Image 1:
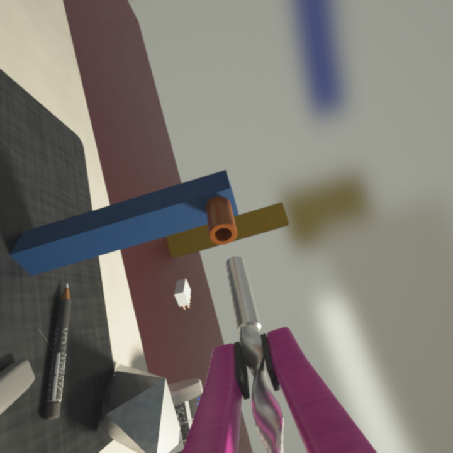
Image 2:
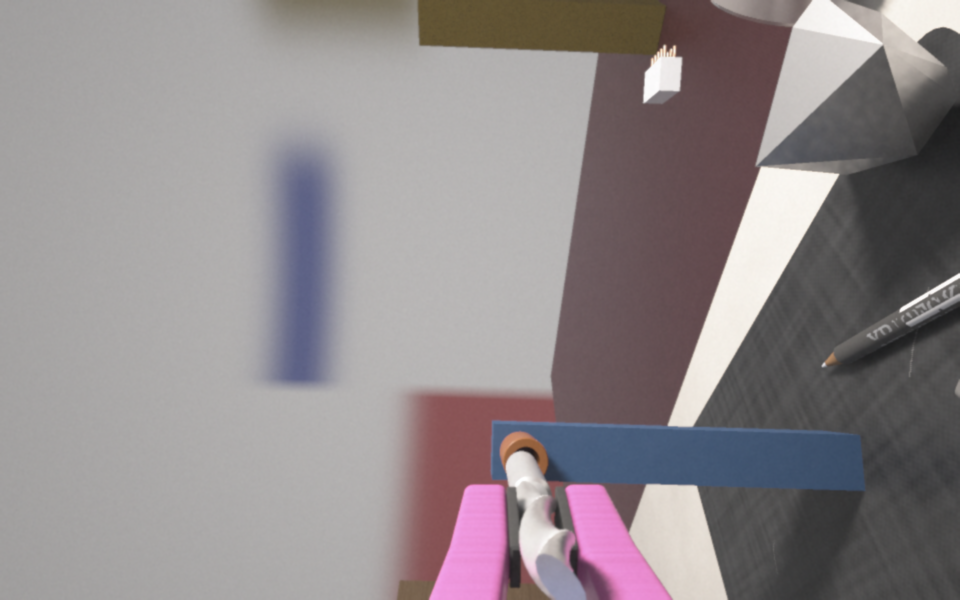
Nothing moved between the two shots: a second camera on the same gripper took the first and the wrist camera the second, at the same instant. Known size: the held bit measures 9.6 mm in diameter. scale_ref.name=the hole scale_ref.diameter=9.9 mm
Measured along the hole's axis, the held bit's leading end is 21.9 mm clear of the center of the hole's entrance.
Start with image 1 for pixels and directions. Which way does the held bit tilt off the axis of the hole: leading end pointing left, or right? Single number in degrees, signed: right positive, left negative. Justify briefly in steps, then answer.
Leading end at x=234, y=261
50 mm back along its center line: x=254, y=352
If it were straight, that would be at x=253, y=355
The difference has a component of 1.7 px right
At about 2.62 px/mm, that's 1.7 / 2.62 = 0.6 mm
Its rear end leans asin(0.6 / 50) = 1° that way, so its leading end points left
=> -1
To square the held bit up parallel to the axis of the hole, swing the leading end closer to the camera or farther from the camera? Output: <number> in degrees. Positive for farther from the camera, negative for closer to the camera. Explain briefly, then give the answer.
If it were straight, the held bit would be seen about 46° from end-on
It's seen about 44° from end-on
Its rear end leans 46 - 44 = 2° closer to the camera, so its leading end points farther from the camera
=> -2
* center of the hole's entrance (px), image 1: x=223, y=234
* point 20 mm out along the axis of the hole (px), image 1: x=227, y=259
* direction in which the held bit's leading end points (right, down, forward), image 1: [-0.13, -0.59, 0.79]
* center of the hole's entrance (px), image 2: x=525, y=461
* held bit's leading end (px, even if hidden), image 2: x=521, y=467
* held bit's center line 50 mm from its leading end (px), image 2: x=535, y=508
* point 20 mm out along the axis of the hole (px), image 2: x=531, y=469
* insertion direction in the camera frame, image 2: [-0.02, 0.18, 0.98]
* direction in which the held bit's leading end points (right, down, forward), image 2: [0.00, 0.15, 0.99]
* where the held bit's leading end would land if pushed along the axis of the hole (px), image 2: x=516, y=458
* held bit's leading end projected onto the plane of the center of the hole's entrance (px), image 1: x=229, y=234
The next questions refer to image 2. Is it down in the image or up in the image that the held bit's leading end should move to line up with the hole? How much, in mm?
down, 1.0 mm
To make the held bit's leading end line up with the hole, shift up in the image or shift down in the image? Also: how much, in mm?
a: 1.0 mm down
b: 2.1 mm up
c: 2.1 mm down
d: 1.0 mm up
a
